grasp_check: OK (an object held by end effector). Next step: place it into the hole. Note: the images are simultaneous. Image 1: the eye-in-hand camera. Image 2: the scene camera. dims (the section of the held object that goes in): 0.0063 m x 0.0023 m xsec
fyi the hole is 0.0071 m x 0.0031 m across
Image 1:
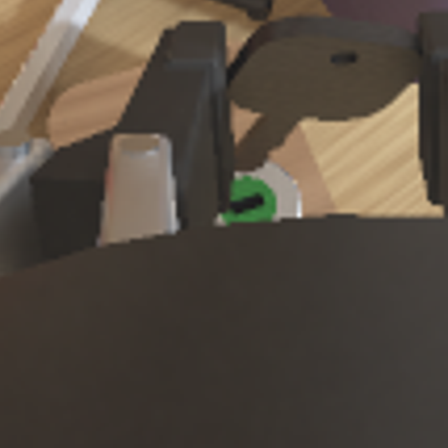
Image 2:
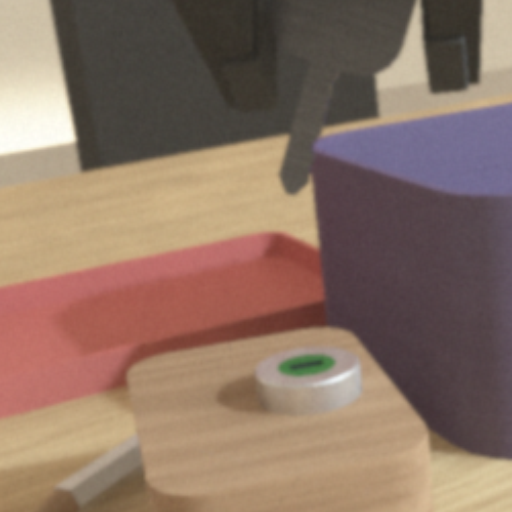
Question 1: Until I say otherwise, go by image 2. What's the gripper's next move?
Tilt the object's rear end 22° left and 5° to the near side, pivoting on its lower end. Twist it 19° counterclockwise, as seen from its rear end. Shift the object 1 mm left and 1 mm to the far side. Then slide it straight in.
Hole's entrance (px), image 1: (247, 204)
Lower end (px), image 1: (241, 166)
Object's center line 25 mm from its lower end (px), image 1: (291, 109)
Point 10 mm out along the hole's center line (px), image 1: (244, 193)
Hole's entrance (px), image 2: (306, 365)
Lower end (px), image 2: (290, 194)
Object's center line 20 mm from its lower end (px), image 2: (318, 94)
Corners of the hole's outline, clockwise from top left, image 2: (288, 365), (321, 359), (324, 364), (291, 370)
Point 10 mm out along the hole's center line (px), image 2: (301, 320)
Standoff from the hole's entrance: 37 mm
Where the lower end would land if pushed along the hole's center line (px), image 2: (310, 366)
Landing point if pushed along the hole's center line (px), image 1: (252, 209)

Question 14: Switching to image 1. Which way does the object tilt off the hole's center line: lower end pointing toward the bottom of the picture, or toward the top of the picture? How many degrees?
9° down

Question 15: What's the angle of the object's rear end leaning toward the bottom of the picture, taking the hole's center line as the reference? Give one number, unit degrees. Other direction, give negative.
-9
